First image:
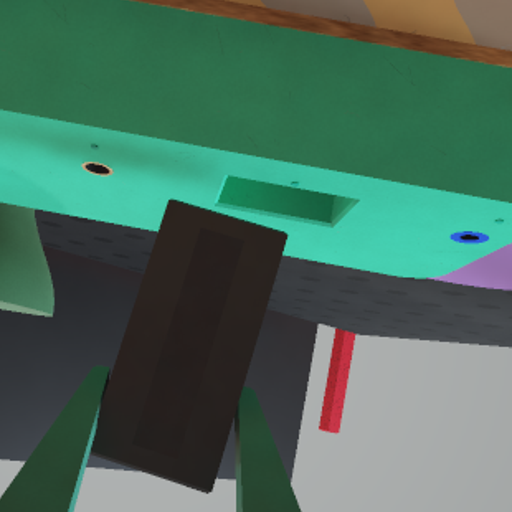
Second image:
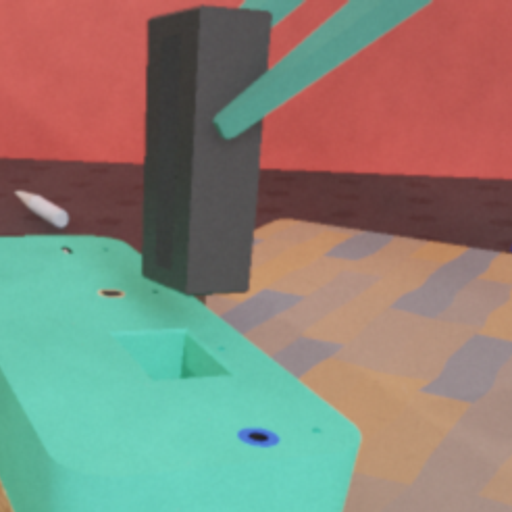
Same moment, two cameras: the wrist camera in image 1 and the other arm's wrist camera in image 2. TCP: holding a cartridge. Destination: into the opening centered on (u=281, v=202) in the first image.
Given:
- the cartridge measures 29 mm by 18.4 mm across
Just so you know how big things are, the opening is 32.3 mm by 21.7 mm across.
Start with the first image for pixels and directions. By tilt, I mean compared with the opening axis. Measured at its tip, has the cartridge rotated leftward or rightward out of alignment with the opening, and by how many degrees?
Rightward, 7°

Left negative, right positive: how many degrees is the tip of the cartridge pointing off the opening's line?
7°

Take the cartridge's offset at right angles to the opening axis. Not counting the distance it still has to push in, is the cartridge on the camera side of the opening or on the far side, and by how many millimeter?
On the camera side, 12.7 mm.

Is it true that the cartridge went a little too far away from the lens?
No

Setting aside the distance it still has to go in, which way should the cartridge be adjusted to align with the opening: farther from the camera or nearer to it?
Farther

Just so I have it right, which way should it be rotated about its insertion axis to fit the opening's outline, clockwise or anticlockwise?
Clockwise

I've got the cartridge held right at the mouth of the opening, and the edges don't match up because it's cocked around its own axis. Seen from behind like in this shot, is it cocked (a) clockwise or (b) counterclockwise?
b

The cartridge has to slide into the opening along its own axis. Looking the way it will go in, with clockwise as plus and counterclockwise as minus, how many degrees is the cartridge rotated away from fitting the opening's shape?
-3°

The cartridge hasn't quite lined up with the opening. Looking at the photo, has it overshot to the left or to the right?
It has overshot to the left.
